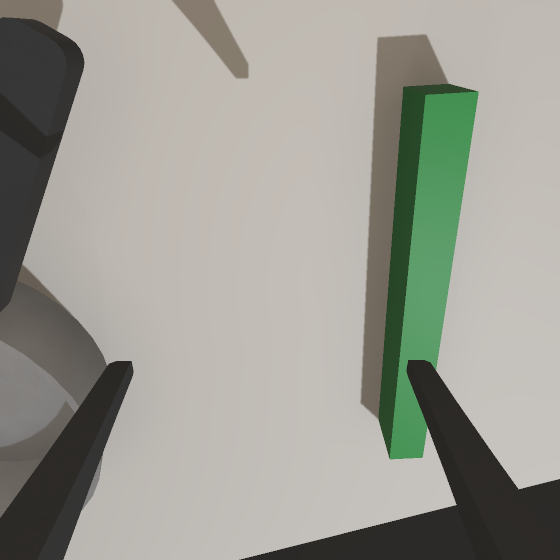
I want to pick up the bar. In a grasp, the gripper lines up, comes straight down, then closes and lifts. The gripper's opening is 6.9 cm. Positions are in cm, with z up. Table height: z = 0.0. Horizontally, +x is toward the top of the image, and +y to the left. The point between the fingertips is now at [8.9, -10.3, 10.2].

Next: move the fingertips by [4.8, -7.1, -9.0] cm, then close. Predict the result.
It's held firmly, and lifts cleanly.

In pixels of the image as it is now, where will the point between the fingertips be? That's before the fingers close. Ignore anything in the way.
[454, 111]

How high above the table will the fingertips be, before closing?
1.2 cm

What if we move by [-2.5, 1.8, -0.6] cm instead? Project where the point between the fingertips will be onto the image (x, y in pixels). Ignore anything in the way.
[208, 421]

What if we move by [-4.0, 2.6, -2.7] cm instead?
[196, 404]

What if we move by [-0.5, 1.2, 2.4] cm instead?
[211, 461]

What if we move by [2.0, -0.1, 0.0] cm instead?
[275, 297]

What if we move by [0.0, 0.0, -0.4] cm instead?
[270, 354]

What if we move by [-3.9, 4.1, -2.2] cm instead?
[150, 414]

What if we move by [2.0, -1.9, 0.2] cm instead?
[352, 303]

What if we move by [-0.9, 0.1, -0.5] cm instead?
[267, 379]
